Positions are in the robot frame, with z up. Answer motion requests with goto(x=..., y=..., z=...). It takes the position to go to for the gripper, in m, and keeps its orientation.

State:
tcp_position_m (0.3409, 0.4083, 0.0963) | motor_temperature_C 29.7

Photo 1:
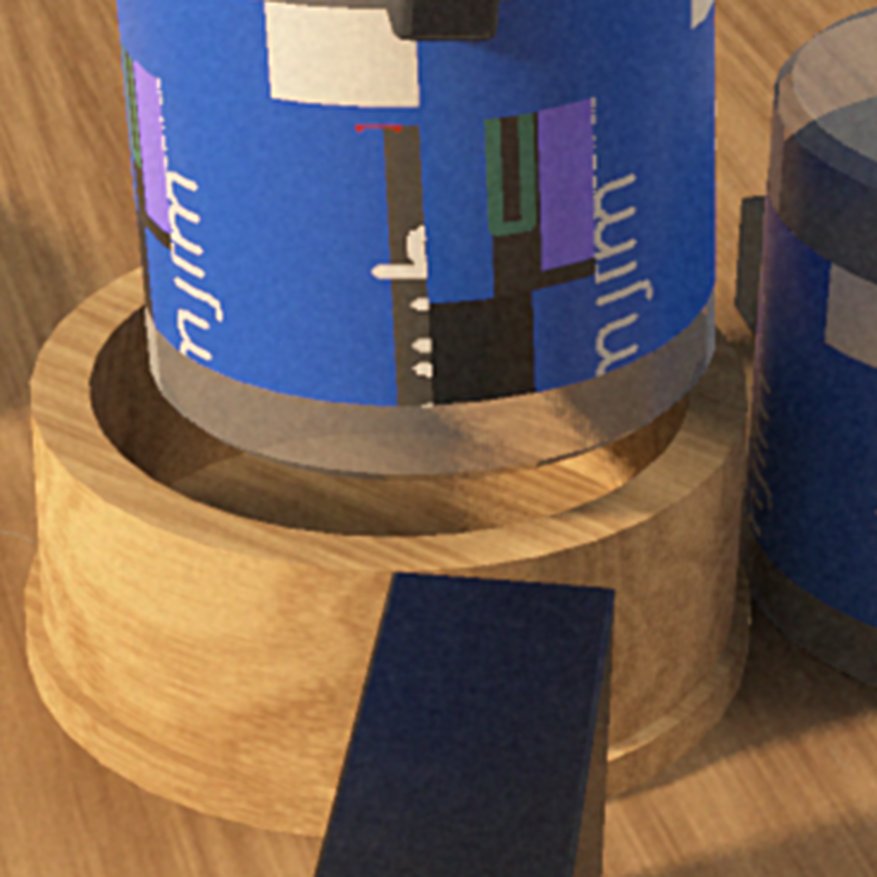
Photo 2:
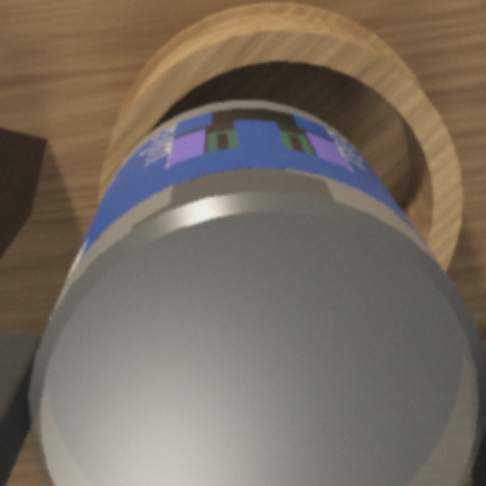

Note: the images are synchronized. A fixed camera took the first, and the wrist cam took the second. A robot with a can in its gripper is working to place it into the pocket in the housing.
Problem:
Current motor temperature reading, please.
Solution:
29.7 C
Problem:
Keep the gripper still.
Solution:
goto(x=0.3409, y=0.4083, z=0.0963)
